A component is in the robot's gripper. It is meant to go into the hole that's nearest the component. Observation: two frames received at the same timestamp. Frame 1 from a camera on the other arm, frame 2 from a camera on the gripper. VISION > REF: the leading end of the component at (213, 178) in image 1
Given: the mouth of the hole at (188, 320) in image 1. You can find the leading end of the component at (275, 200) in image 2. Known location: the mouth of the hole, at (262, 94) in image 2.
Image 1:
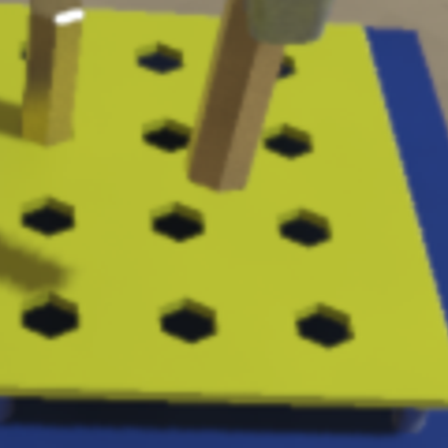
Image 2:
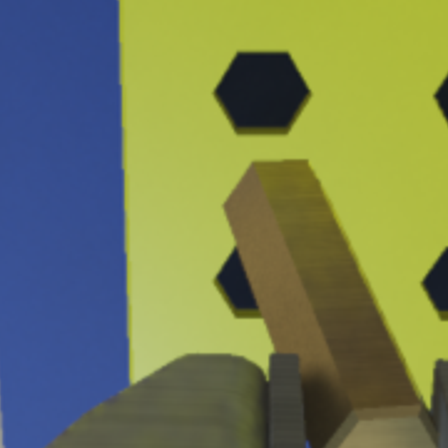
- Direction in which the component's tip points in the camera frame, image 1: [-0.21, 0.83, 0.51]
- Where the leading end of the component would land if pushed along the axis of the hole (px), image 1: (188, 316)
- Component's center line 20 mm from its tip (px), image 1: (248, 49)
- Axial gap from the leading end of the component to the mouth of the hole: 27 mm
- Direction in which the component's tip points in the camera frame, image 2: [-0.20, -0.59, 0.78]
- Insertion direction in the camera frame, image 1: [-0.11, 0.73, 0.68]
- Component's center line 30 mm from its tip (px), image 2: (358, 400)
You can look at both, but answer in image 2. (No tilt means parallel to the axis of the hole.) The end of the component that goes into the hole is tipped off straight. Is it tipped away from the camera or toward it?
toward
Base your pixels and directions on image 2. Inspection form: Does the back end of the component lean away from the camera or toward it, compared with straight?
The back end leans 7° away from the camera.
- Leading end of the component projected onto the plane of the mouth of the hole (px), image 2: (271, 94)
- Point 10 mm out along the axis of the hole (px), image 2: (263, 129)
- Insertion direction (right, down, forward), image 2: [-0.01, -0.50, 0.86]
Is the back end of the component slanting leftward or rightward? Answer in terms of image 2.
It slants rightward.
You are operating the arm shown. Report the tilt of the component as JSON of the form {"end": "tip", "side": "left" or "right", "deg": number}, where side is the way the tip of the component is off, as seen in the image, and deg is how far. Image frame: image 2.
{"end": "tip", "side": "left", "deg": 11}
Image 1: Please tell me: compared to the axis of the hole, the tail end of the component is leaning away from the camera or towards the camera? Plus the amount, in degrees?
Away, 12°
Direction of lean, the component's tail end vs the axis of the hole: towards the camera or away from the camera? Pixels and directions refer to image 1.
Away
